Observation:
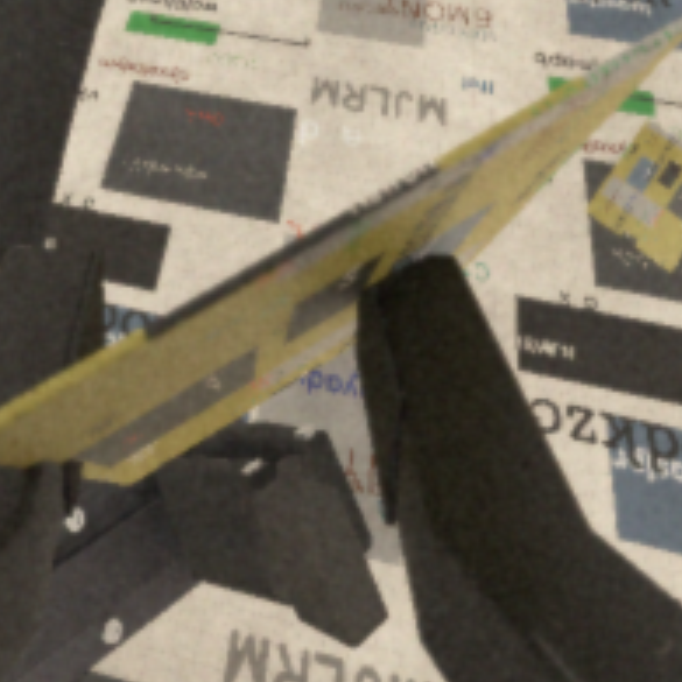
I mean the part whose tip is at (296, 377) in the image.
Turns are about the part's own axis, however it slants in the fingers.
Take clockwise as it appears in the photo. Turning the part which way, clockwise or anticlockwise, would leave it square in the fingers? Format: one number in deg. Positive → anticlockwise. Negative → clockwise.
-29

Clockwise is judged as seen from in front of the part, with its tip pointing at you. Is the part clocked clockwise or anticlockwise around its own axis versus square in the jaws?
Clockwise
